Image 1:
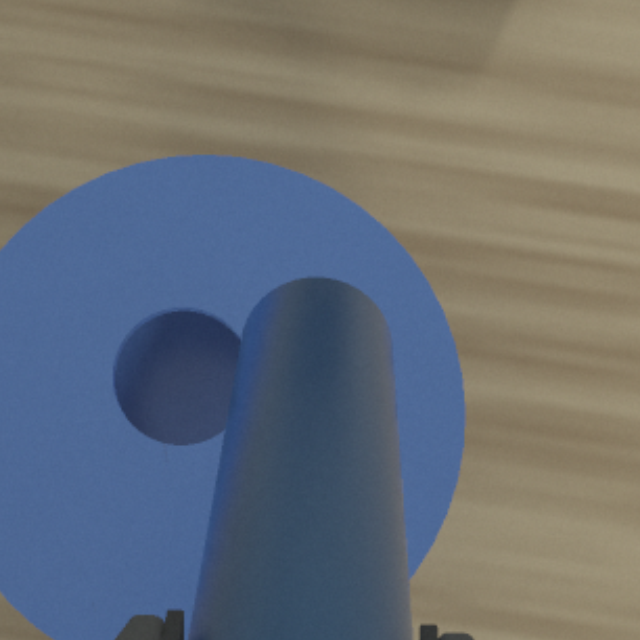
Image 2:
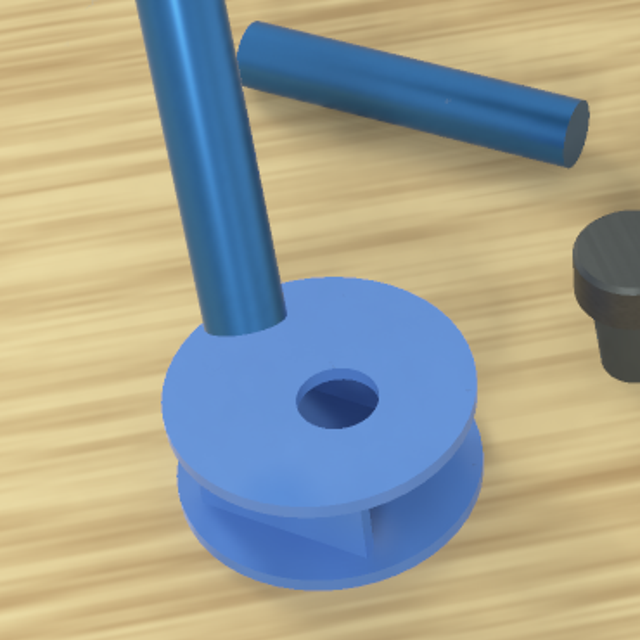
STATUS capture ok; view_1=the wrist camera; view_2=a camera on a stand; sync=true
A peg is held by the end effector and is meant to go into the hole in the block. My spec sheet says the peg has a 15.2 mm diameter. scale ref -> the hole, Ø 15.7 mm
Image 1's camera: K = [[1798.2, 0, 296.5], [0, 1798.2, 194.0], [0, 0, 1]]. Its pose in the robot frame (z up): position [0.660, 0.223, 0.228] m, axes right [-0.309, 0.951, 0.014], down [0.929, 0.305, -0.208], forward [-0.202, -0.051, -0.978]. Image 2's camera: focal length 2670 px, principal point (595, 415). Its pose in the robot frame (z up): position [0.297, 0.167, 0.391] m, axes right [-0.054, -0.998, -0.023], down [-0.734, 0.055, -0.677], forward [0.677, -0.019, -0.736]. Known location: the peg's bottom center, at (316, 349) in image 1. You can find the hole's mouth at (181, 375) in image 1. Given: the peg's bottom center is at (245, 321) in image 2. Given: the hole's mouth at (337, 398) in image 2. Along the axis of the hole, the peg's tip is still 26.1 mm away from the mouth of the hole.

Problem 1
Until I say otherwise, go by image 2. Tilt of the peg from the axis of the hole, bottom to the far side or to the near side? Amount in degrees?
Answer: Near side, 26 degrees
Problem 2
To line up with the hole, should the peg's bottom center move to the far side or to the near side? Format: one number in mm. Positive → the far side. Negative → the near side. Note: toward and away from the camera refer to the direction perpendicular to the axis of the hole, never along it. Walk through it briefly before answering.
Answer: Bottom at (245, 321), hole at (337, 398)
Gap along the axis ≈ 26.1 mm
Pushed straight in, it lands at (262, 419)
Its miss has a component of 9.3 px to the near side
Scale that way ≈ 3.87 px/mm
Offset = 9.3 / 3.87 = 2.4 mm
Answer: 2.4
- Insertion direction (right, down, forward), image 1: [-0.01, 0.21, 0.98]
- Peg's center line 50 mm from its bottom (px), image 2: (190, 51)
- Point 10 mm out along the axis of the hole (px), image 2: (332, 361)
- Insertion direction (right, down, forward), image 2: [0.02, 0.68, 0.74]
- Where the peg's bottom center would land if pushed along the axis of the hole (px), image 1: (310, 378)
